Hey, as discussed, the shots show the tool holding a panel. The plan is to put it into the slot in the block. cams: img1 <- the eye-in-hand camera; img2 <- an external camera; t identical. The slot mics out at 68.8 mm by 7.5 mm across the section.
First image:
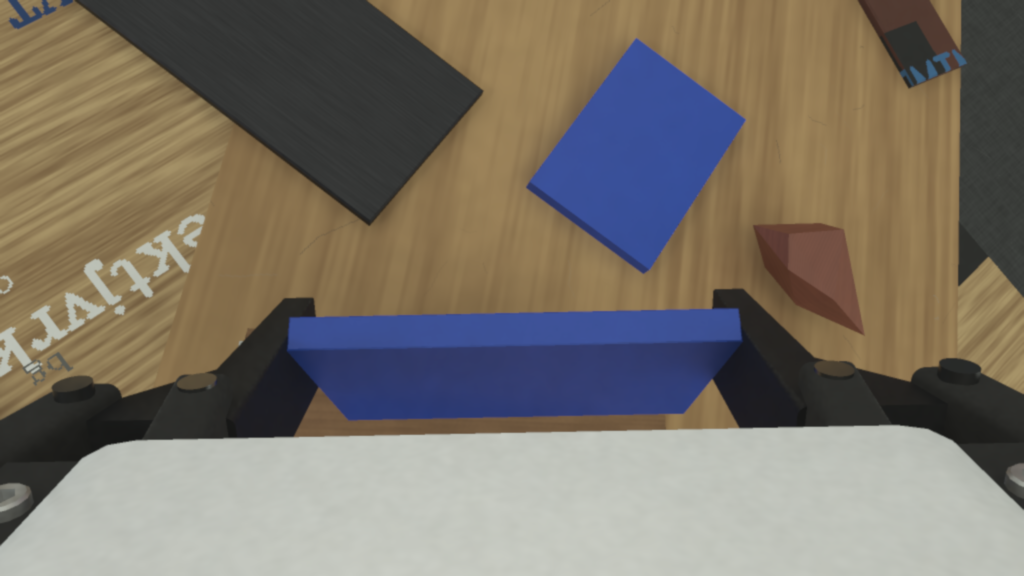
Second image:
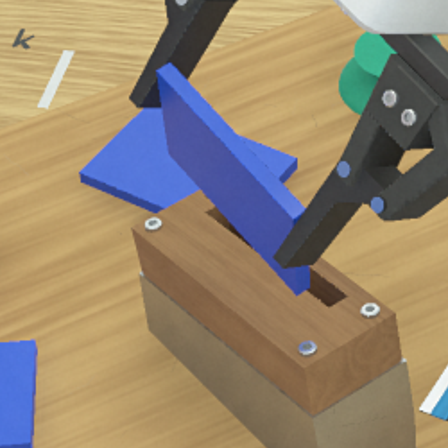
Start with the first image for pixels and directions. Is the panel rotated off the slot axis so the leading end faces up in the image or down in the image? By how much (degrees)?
12° down
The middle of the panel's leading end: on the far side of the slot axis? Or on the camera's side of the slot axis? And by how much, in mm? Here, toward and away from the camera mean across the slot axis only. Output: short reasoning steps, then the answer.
The first image: leading end at (515, 404), slot at (483, 462)
The second image: leading end at (238, 219), slot at (274, 252)
Let g be the gap along the axis, d the offset away from the first image's camera, and s the offset downward in the first image
s ≈ -10.2 mm
In the first image it looks 7.7 mm out along the axis: 0.32 g + 0.94 d + 0.08 s = 7.7
In the second image it looks 12.2 mm out along the axis: 0.78 g + 0.46 d + 0.42 s = 12.2
Solving: g = 19.8 mm, d = 2.3 mm
=> 2.3 mm to the far side
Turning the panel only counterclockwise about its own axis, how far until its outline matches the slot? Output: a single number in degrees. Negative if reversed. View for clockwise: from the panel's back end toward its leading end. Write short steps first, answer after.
Across its leading end, its midline runs from (349, 407) to (682, 401)
Matched to the slot, that would run from (349, 407) to (682, 401)
So it's rolled about 0°
=> 0
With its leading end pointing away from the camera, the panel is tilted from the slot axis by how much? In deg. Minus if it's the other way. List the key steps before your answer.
Leading end at (515, 404)
30 mm back along its center line: (514, 361)
If it were straight, that would be at (579, 385)
The difference has a component of 52.0 px towards the camera
At about 5.52 px/mm, that's 52.0 / 5.52 = 9.4 mm
Its back end leans asin(9.4 / 30) = 18° that way, so its leading end points away from the camera
=> 18
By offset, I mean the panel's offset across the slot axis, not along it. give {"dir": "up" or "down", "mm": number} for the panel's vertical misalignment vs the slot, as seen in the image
{"dir": "up", "mm": 10.2}
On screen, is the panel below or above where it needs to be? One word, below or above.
above
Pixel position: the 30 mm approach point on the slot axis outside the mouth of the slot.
(535, 455)
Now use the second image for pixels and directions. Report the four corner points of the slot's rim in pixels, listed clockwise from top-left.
(205, 211), (223, 201), (348, 295), (328, 307)
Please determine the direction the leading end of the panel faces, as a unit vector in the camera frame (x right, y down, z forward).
[-0.01, 0.48, 0.88]
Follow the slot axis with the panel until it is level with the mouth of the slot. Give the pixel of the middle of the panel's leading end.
(247, 267)
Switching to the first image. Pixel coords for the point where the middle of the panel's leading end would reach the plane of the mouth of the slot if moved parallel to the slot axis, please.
(484, 414)
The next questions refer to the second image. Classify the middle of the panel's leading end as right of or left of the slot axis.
left
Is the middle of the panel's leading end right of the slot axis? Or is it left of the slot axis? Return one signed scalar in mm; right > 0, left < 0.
-9.2
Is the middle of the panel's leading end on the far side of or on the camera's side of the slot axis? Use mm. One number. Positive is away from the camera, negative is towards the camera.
-4.9
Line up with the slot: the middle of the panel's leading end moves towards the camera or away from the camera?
away
